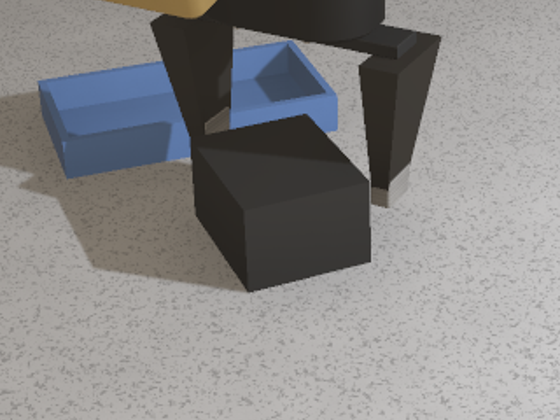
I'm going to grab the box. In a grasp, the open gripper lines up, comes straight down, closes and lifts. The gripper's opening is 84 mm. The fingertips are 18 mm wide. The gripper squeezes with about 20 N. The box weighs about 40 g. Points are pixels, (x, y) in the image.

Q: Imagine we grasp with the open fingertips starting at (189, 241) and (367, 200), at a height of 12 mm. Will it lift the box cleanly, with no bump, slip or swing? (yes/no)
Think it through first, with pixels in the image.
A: Way in: clear.
The fingers overlap it by 29 mm from their tips.
Width at the pads: 56 mm
Once gripped, the pads press on it head-on.
Weight: about 40 g
Center of mass: (278, 199), 4 mm horizontally from the middle of where it's gripped
The pads can hold that.
Answer: yes
